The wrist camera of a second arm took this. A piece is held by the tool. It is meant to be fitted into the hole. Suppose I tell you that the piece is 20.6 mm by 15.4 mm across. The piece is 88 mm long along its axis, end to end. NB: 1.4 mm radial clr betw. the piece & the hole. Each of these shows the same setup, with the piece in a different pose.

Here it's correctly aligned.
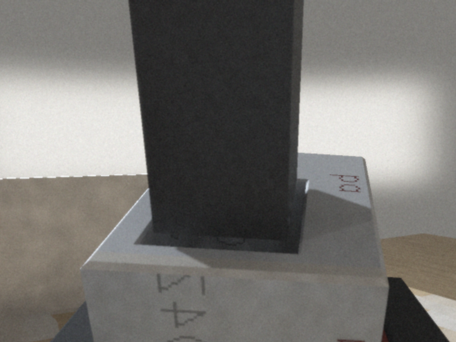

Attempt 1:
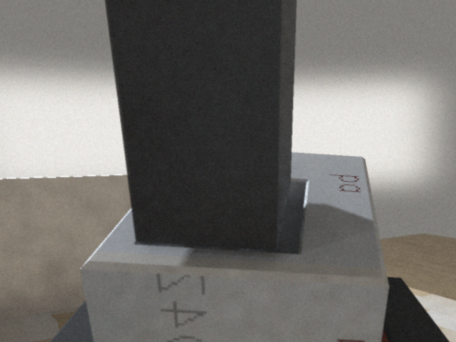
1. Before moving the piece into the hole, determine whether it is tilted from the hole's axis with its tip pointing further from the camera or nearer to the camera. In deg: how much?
0°
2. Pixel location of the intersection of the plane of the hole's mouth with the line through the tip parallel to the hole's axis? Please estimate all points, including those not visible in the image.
(224, 217)

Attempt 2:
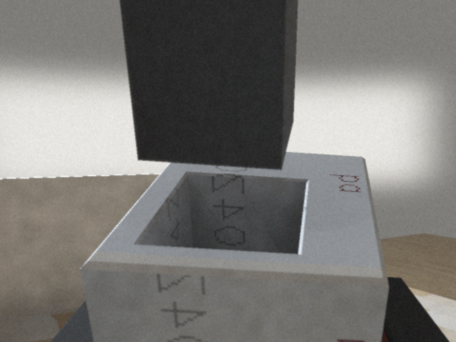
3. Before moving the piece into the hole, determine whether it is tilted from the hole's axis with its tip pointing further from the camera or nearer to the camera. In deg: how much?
0°
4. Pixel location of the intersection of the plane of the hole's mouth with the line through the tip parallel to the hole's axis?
(228, 207)

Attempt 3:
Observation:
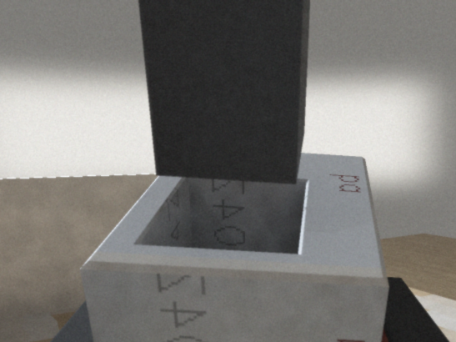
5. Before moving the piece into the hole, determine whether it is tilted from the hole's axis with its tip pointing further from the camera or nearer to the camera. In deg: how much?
0°
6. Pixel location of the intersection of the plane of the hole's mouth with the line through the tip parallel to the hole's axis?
(241, 206)

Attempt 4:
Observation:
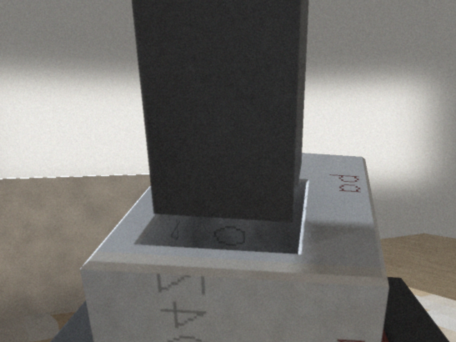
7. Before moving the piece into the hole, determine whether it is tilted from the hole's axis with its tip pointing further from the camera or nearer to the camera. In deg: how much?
0°
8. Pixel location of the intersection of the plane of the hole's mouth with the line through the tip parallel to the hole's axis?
(238, 210)

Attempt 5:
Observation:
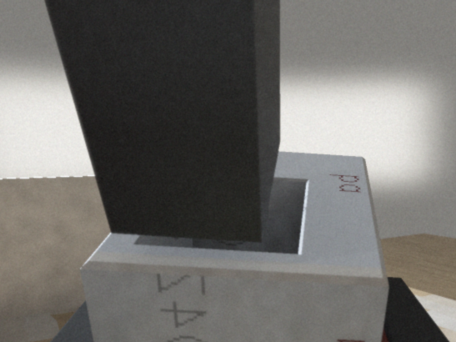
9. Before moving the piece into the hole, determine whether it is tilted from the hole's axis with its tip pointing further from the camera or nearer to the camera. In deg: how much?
13° further
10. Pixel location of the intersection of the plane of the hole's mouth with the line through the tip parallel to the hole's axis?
(209, 226)

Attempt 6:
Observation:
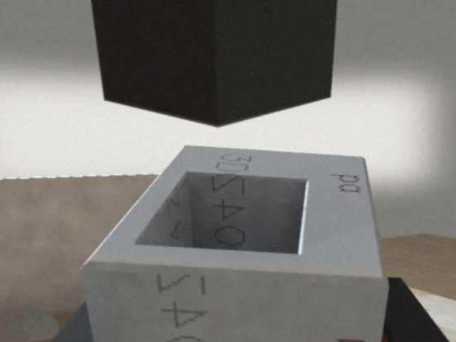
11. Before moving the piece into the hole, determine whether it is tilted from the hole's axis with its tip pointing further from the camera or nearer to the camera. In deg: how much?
1° nearer
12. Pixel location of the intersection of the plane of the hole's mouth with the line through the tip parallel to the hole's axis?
(230, 219)

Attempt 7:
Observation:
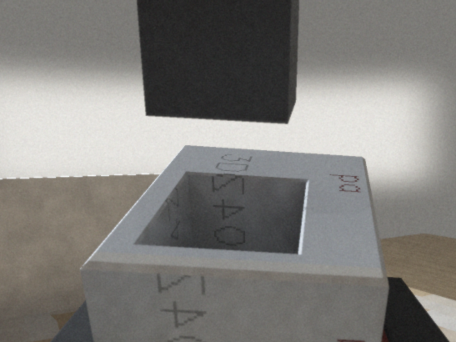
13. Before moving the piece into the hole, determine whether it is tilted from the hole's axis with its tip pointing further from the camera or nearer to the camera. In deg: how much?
6° nearer
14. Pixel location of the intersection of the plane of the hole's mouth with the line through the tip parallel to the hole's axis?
(234, 198)
